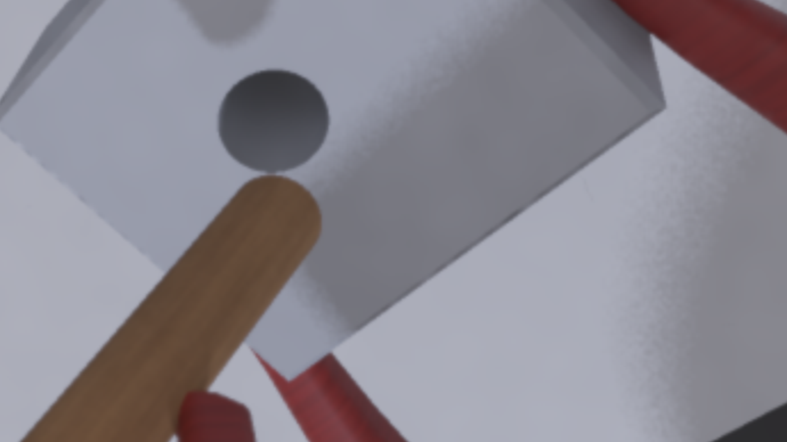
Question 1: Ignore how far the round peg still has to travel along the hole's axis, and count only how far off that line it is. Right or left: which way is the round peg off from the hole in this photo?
It's off to the right.
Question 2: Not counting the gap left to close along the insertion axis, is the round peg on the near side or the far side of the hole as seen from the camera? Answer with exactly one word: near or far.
far
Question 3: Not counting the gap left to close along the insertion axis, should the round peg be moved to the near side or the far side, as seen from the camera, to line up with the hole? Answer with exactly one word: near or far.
near
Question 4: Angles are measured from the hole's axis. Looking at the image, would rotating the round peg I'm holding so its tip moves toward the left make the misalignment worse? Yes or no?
No
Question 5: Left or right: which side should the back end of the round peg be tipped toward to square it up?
Right
